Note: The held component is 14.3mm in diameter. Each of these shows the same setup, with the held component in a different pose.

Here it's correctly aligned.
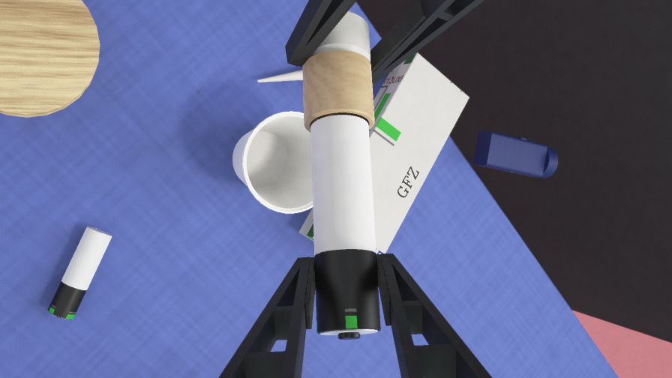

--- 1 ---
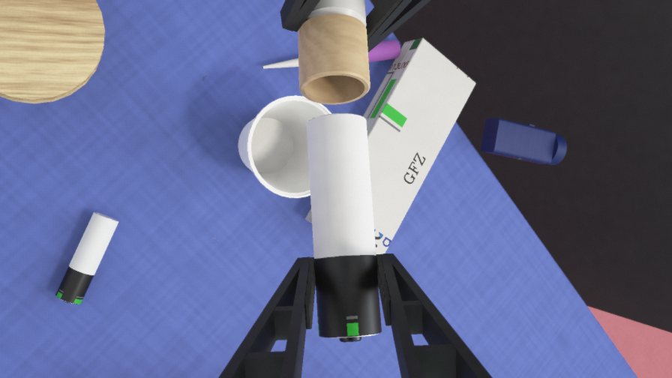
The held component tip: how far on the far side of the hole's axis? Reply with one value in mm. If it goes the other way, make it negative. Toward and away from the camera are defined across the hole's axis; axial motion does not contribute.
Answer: -1.6
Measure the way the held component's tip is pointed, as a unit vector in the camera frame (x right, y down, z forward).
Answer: [-0.06, -0.98, 0.17]
